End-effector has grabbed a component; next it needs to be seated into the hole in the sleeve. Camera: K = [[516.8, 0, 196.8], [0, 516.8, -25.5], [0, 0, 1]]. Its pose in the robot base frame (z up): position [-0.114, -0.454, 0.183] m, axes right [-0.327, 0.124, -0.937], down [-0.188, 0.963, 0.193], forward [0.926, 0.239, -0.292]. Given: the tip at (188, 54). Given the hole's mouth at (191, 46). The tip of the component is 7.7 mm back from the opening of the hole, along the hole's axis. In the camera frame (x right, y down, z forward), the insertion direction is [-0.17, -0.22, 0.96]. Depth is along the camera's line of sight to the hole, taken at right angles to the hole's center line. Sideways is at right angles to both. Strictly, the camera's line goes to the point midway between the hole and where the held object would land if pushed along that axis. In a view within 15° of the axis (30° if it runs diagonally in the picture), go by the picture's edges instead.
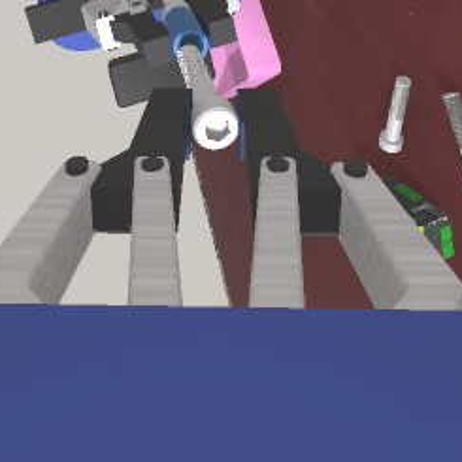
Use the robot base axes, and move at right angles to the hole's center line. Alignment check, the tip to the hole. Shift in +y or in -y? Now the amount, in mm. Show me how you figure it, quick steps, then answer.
Move right ≈ 2.0 mm, along [-0.16, -0.24, -0.96]
Move away from the camera ≈ 0.7 mm, along [-0.04, 0.97, -0.24]
y: 2.0 × -0.24 + 0.7 × 0.97 = 0.2 mm
So: 0.2 mm +y

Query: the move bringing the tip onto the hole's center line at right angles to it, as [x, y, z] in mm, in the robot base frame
[-0.4, 0.2, -2.1]

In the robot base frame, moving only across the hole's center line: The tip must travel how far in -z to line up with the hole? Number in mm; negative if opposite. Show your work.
Move right ≈ 2.0 mm, along [-0.16, -0.24, -0.96]
Move away from the camera ≈ 0.7 mm, along [-0.04, 0.97, -0.24]
z: 2.0 × -0.96 + 0.7 × -0.24 = -2.1 mm
So: 2.1

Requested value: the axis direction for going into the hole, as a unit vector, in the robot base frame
[0.99, 0.00, -0.17]

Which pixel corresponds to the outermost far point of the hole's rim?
(195, 57)

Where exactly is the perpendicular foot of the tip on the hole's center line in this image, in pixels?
(194, 54)

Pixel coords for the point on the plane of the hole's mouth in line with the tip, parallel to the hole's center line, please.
(185, 46)

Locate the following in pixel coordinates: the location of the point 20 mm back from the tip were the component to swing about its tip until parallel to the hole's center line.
(198, 78)
